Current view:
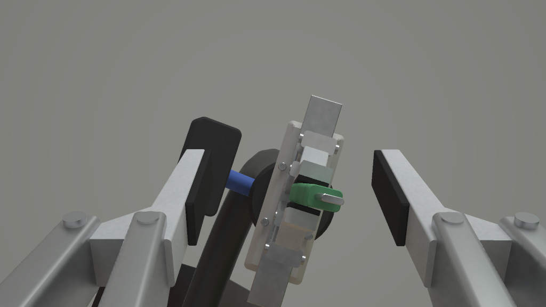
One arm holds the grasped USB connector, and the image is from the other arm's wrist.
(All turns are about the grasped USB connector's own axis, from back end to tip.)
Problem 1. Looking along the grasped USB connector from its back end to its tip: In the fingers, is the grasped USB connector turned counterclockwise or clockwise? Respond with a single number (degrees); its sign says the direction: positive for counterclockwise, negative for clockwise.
-4
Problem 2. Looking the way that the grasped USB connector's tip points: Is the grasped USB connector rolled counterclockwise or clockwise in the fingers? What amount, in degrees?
clockwise, 4°
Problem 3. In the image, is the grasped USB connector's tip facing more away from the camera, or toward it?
toward
